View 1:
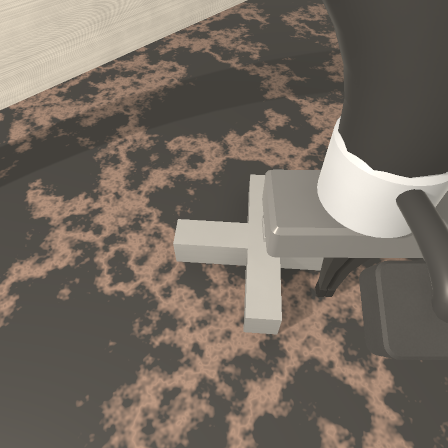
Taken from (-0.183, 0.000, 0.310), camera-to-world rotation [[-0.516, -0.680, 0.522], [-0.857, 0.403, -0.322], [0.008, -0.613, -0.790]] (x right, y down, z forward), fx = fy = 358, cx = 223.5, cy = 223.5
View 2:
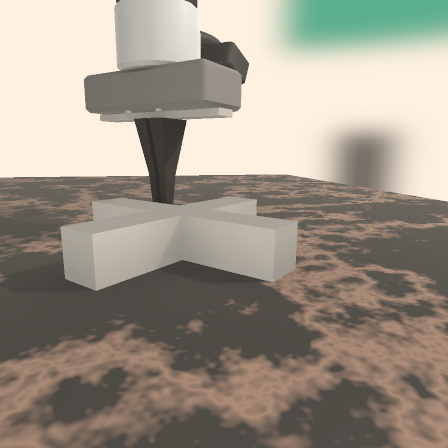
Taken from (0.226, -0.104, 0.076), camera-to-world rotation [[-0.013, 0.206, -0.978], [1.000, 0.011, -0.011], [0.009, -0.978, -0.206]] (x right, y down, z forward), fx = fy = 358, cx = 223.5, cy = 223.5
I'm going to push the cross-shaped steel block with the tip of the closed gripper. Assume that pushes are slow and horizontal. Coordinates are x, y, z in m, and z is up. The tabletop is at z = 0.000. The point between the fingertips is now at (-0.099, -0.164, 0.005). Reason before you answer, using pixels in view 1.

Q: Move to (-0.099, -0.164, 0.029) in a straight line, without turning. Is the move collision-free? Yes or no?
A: Path of the gripper's tip: (323, 291) to (329, 279)
Height above the table: 0.005 m to 0.029 m
Nothing is in the way.
Answer: Yes
